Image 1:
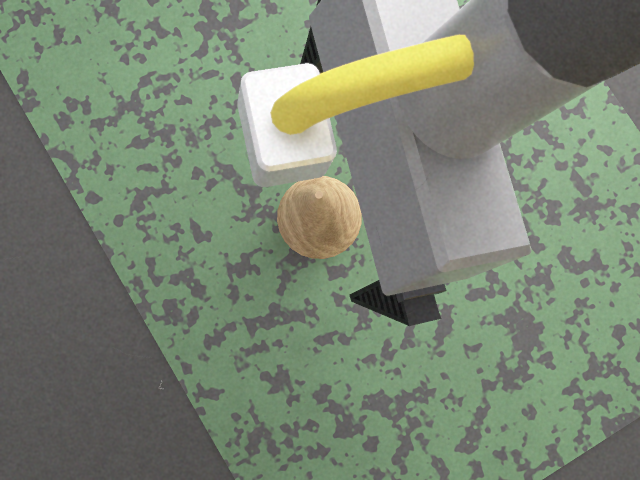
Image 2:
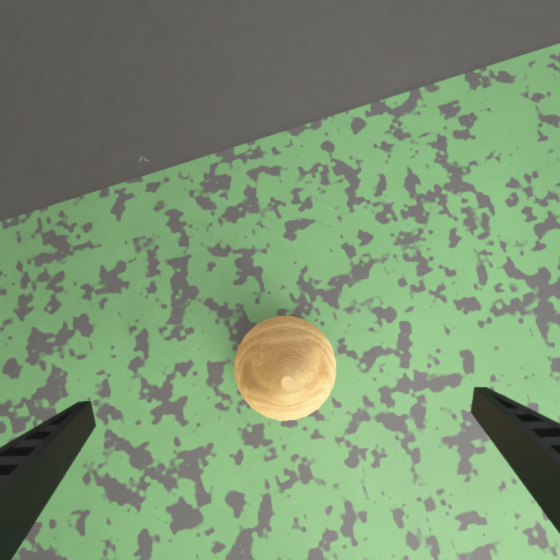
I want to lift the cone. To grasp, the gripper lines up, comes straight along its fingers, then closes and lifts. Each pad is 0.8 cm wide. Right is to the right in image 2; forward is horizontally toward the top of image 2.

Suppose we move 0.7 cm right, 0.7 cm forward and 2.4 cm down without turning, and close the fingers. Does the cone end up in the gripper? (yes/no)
yes

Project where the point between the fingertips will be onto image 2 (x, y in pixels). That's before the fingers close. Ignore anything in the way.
[304, 370]

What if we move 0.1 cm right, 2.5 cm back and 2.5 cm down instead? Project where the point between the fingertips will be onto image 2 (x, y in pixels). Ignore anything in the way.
[285, 472]

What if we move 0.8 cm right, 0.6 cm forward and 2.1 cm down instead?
[306, 374]
